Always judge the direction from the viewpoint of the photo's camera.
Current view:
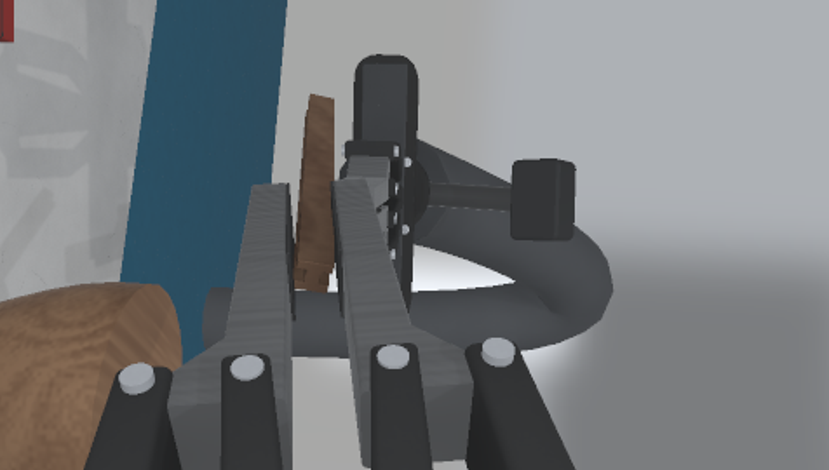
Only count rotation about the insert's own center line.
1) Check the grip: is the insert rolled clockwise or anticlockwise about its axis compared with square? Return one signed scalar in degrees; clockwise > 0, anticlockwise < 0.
14.3

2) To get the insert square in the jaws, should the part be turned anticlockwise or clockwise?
Anticlockwise

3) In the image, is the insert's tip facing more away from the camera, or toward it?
Away
